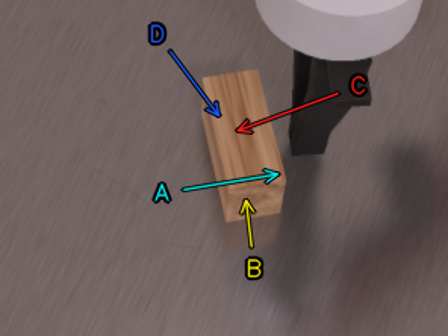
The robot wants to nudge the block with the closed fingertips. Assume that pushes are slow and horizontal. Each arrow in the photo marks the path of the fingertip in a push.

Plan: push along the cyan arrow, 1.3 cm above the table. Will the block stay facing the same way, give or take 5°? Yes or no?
No

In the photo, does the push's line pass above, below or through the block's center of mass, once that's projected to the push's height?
Below it

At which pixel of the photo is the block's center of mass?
(241, 145)
